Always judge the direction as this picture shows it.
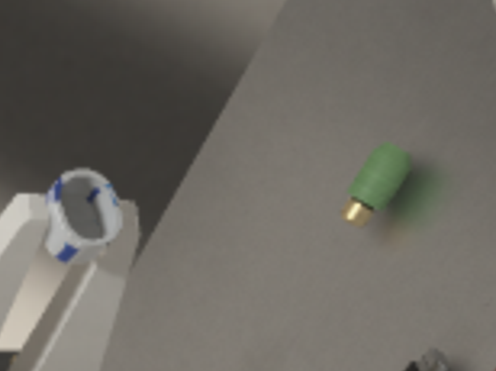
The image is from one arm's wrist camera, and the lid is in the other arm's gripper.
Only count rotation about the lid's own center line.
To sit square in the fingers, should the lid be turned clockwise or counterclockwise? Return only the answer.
clockwise
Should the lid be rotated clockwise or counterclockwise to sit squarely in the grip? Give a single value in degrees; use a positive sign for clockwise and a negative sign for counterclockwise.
16
